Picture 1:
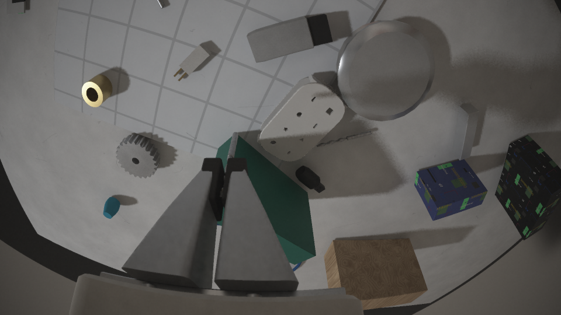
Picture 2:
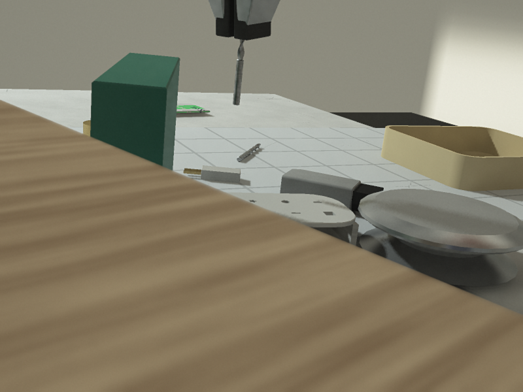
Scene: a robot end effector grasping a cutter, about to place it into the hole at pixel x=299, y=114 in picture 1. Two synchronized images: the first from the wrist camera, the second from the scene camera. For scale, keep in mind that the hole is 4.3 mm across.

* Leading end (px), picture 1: [235, 134]
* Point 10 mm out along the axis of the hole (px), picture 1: [300, 121]
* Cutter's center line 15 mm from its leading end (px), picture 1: [232, 148]
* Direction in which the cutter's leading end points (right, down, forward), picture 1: [-0.03, -0.62, 0.78]
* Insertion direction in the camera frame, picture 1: [-0.03, -0.62, 0.78]
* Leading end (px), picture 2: [236, 104]
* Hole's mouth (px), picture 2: [285, 201]
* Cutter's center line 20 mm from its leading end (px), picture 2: [239, 66]
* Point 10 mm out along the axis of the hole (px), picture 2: [287, 182]
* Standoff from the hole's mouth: 40 mm
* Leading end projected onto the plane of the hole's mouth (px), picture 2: [229, 177]
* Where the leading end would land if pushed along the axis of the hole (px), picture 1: [242, 105]
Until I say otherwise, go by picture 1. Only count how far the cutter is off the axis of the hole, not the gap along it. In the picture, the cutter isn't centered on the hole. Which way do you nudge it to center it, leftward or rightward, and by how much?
Rightward, 44 mm
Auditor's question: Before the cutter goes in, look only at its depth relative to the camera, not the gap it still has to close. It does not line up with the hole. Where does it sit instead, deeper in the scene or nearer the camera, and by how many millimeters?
Nearer the camera, 7 mm
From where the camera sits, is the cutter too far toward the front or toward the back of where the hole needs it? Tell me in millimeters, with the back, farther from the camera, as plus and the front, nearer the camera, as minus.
-7 mm
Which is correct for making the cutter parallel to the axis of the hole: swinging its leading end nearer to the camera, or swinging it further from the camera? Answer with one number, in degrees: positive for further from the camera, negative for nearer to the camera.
0
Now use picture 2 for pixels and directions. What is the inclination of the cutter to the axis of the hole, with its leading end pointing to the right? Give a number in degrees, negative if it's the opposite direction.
0
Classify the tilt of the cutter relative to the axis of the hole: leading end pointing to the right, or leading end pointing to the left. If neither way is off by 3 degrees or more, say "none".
none
